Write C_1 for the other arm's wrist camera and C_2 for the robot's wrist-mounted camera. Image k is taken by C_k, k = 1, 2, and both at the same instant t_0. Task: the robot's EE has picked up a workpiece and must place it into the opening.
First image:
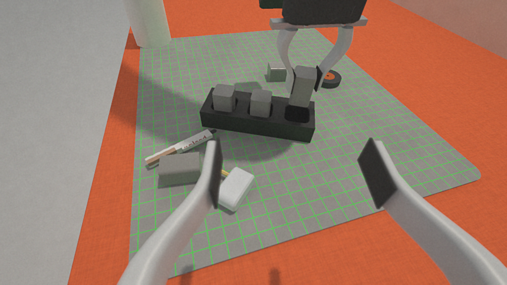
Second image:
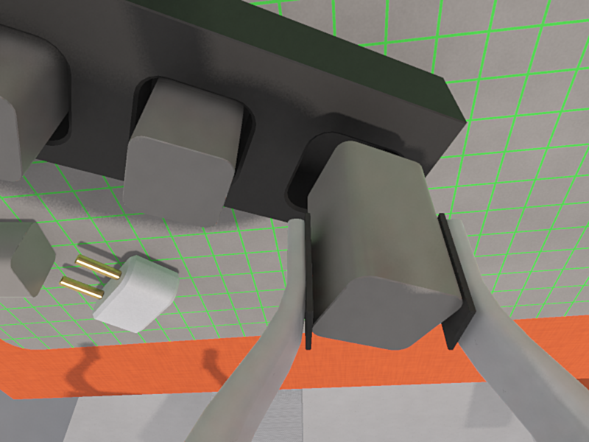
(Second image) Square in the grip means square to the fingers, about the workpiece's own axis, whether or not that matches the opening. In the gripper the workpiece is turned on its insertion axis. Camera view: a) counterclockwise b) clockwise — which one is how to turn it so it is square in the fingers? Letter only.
a

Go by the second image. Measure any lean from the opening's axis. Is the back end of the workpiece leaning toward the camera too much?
No

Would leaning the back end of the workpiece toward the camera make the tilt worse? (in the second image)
No

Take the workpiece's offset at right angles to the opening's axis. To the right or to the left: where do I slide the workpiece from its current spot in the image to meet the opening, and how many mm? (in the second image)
To the left, 5.0 mm

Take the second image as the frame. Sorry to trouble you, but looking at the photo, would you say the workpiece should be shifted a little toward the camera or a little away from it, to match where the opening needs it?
away
